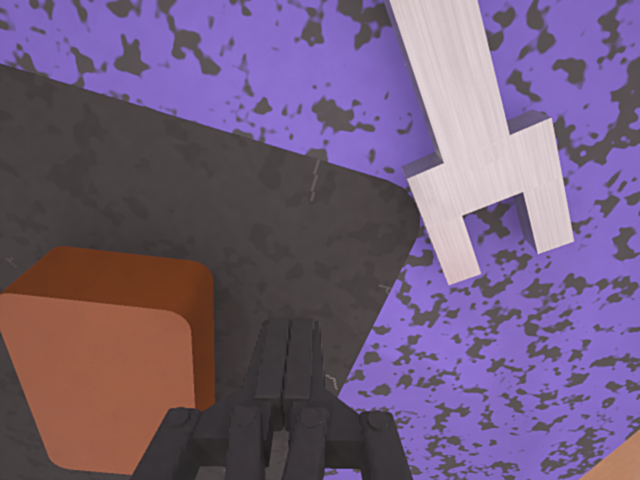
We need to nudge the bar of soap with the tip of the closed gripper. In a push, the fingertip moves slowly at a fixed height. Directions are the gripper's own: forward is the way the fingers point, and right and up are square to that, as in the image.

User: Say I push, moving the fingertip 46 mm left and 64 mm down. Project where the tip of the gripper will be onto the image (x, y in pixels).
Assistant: [180, 450]

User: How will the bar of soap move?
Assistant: It slides, and turns clockwise by about 20° (seen from above).

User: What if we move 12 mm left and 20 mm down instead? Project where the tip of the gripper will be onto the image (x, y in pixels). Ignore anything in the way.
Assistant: [258, 376]

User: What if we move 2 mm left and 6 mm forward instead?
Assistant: [287, 321]

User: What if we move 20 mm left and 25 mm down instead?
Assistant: [235, 386]
